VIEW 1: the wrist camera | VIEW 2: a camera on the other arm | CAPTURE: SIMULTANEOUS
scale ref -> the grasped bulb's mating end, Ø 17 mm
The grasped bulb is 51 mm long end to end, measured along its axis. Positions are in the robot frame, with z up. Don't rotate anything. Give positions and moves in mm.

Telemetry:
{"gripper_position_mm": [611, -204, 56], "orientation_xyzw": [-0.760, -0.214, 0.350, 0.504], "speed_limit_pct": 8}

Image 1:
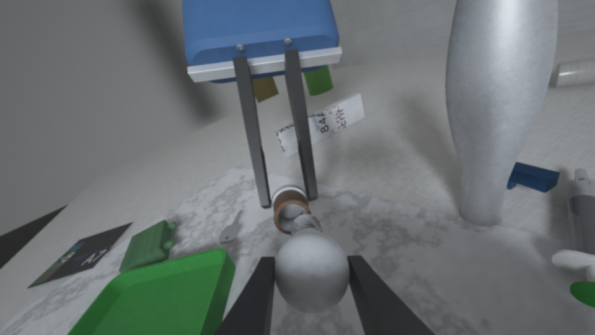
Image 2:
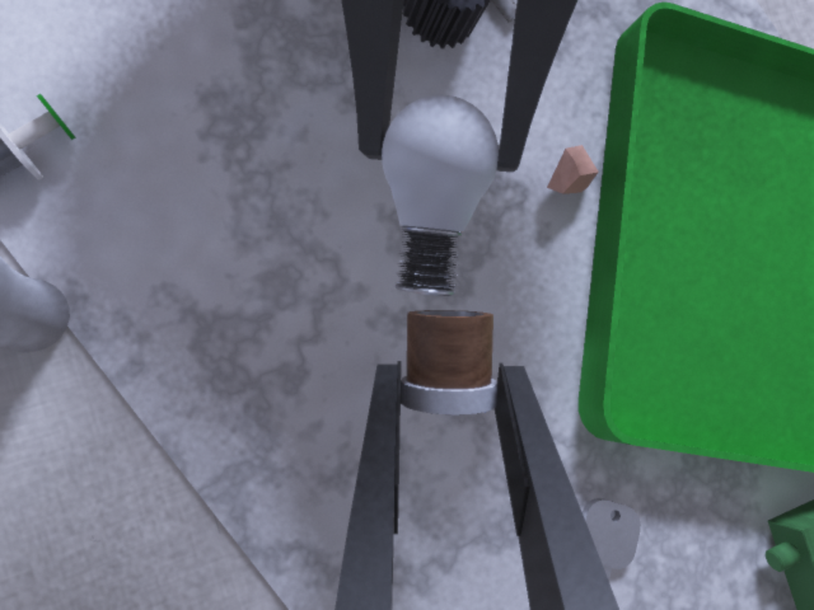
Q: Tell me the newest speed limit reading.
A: 8%
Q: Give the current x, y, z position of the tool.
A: [611, -204, 56]
